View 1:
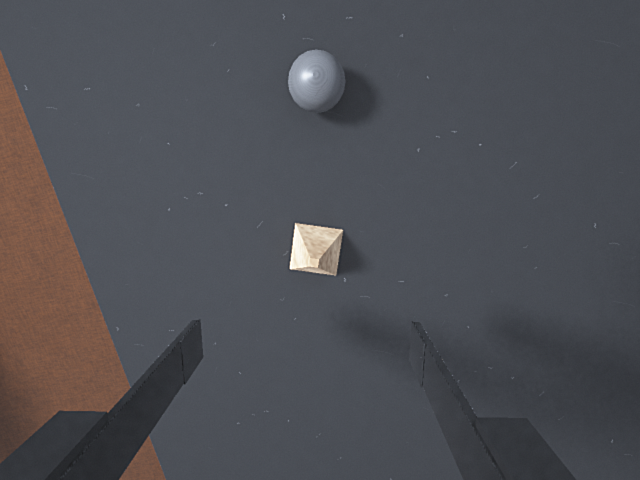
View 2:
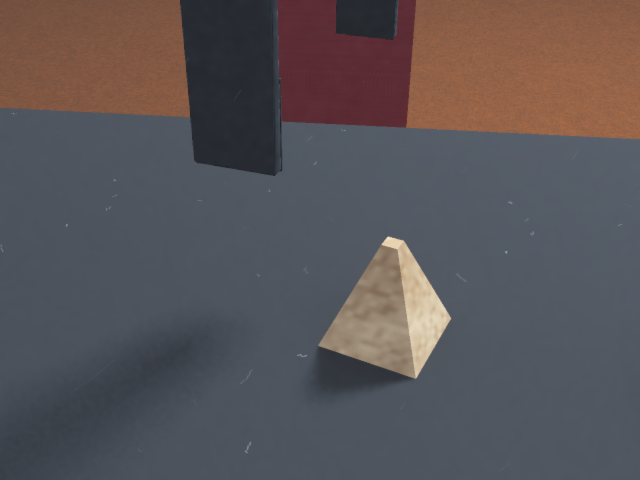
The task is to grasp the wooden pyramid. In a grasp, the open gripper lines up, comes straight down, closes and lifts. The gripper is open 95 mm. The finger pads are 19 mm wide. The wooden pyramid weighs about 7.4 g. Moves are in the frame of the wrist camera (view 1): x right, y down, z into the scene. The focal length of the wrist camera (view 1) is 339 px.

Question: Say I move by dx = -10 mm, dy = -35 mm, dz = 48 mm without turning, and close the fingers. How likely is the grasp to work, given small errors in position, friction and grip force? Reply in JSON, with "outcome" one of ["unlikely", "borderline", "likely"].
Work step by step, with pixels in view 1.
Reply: Open fingertips: [214, 256] and [372, 257]
Their height above the table: 20 mm
Way in: clear.
The fingers overlap it by 12 mm from their tips.
Width at the pads: 14 mm
Once gripped, the pads press on it about 20° from head-on.
Weight: about 7.4 g
Center of mass: [315, 253], 0 mm horizontally from the middle of where it's gripped
The pads can hold that.
Answer: {"outcome": "likely"}

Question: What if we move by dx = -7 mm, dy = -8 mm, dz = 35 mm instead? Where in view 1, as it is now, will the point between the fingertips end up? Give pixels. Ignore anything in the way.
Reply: [295, 307]

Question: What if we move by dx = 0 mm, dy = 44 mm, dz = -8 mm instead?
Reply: [304, 446]

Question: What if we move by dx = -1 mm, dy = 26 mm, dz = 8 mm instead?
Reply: [303, 388]

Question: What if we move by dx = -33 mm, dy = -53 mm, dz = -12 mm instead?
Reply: [226, 222]
